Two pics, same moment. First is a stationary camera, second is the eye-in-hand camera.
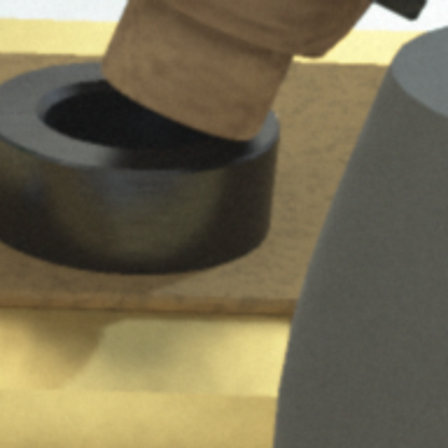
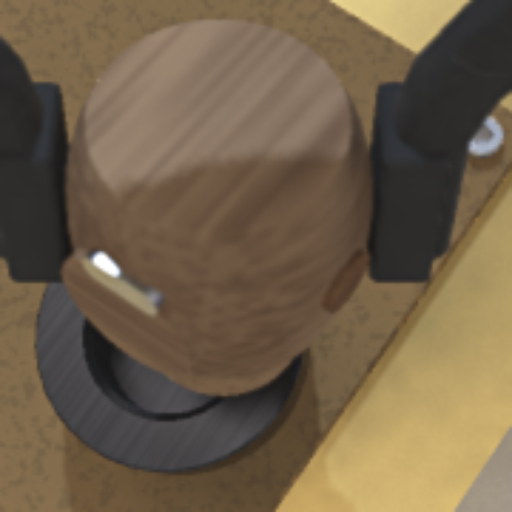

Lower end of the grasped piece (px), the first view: [177, 102]
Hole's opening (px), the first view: [130, 113]
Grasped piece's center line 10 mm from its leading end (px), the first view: [215, 18]
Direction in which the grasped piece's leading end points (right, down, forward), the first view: [-0.37, 0.85, 0.38]
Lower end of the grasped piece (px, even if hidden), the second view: [222, 326]
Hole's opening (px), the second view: [167, 334]
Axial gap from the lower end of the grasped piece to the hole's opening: 3.6 mm
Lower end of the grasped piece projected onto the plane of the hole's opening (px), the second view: [225, 330]
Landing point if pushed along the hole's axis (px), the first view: [174, 133]
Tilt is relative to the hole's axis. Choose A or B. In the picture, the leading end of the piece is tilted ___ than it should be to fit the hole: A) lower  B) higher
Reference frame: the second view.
A
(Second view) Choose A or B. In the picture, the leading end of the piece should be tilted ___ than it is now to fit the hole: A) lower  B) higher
B
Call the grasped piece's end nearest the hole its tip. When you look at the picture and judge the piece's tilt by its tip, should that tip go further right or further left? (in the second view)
The tip should go further right.
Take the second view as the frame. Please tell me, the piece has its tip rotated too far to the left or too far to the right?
Too far to the left.
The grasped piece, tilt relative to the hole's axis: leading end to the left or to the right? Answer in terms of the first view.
Left
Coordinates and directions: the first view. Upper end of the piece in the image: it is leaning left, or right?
right
